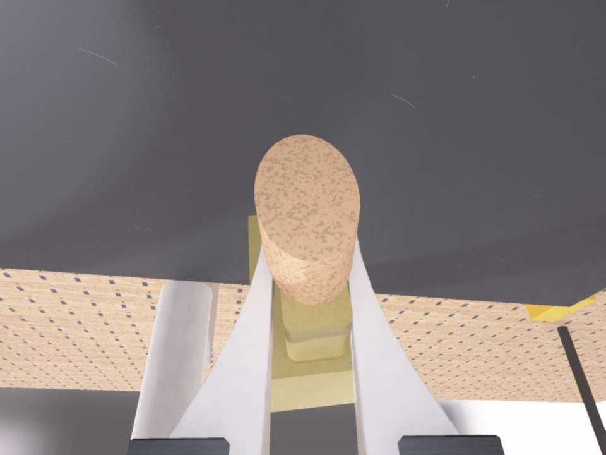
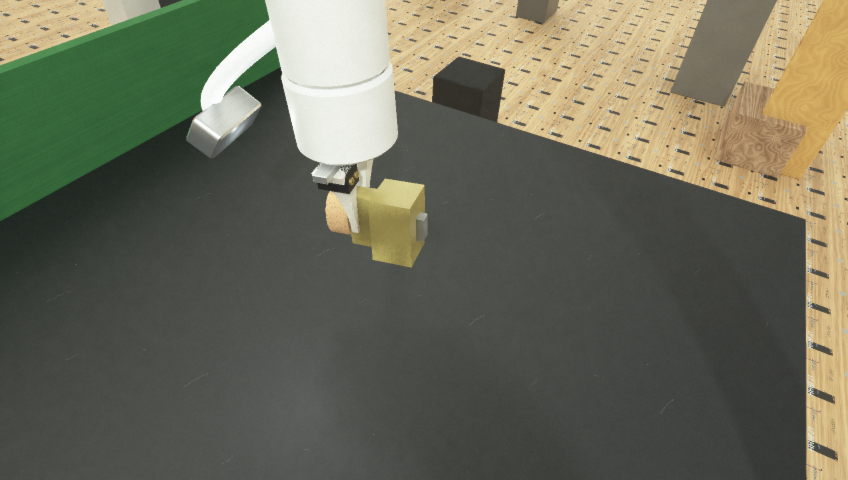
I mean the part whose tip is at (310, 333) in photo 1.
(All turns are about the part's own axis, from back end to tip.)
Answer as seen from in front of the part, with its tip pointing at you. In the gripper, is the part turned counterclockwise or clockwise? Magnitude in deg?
6 degrees clockwise
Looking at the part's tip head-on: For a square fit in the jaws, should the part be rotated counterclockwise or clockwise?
counterclockwise
